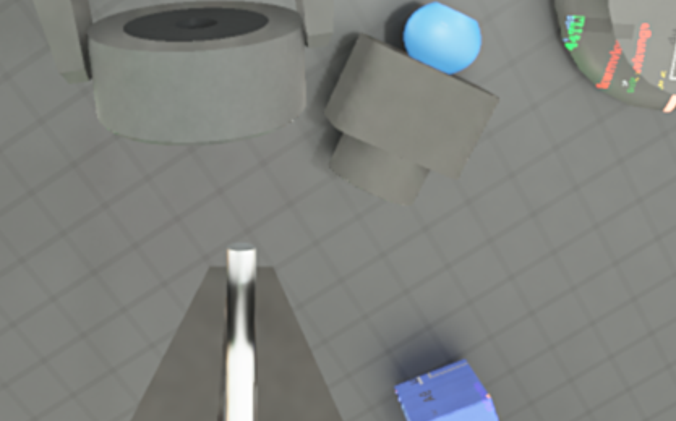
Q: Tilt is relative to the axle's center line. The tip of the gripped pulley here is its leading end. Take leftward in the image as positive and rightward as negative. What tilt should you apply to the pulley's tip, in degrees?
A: 3°
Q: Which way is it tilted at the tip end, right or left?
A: right
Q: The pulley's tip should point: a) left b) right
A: a
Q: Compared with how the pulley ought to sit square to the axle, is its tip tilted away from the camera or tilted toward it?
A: Away from the camera
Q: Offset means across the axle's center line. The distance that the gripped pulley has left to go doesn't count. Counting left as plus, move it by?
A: -6.2 mm
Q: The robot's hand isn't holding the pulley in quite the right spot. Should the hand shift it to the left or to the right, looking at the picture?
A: It should shift it to the right.
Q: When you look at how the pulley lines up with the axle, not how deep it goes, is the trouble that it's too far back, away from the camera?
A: No
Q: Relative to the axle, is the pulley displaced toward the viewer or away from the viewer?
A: Toward the viewer
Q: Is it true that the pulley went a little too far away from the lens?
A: No
